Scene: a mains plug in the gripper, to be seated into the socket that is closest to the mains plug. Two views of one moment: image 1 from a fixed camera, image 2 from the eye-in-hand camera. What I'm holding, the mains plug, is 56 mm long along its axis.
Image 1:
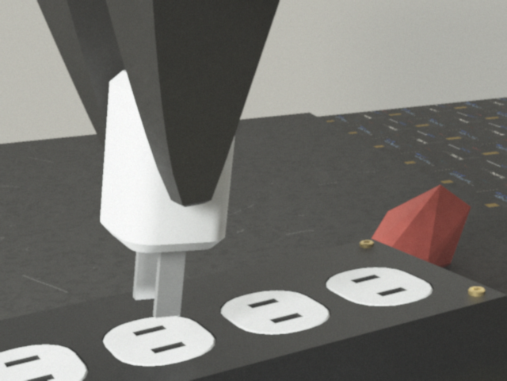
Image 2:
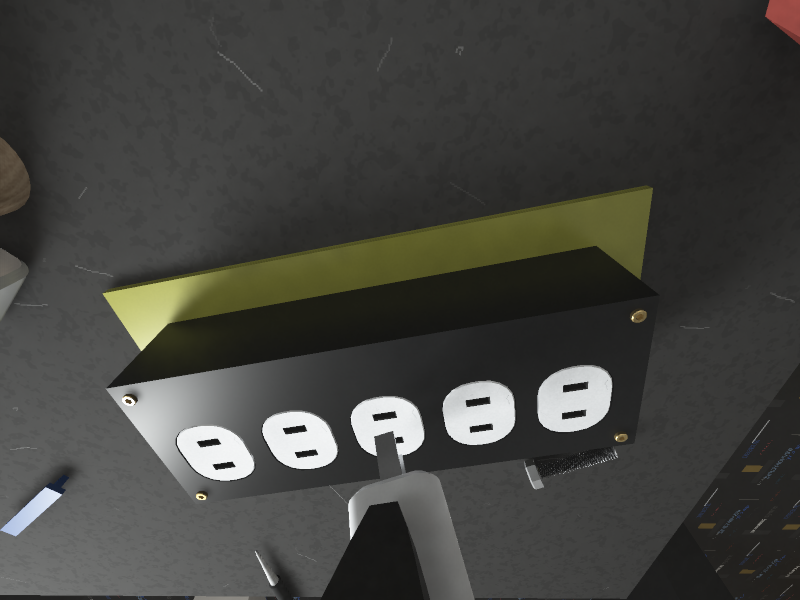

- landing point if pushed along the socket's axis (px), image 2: [388, 427]
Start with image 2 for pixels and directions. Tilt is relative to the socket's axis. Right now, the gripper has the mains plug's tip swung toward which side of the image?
Left
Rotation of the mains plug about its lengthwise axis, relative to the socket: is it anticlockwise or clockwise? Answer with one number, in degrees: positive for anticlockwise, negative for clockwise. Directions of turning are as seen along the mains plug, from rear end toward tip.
2
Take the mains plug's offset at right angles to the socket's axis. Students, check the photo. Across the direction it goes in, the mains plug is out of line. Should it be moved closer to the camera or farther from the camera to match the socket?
Farther
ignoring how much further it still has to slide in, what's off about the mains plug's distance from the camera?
it's too close
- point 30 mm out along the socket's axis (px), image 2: [387, 514]
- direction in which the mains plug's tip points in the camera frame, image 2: [-0.18, -0.52, 0.84]
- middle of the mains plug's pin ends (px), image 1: [155, 307]
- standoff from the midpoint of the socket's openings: 7.7 mm
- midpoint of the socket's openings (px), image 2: [388, 429]
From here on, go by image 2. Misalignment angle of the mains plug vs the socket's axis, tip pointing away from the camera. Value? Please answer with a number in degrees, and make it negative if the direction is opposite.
-2
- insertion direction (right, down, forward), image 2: [-0.02, -0.49, 0.87]
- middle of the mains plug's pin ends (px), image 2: [388, 445]
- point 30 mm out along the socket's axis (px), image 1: [147, 219]
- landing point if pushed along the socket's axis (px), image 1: [158, 337]
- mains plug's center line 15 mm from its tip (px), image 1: [160, 248]
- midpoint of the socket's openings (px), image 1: [158, 338]
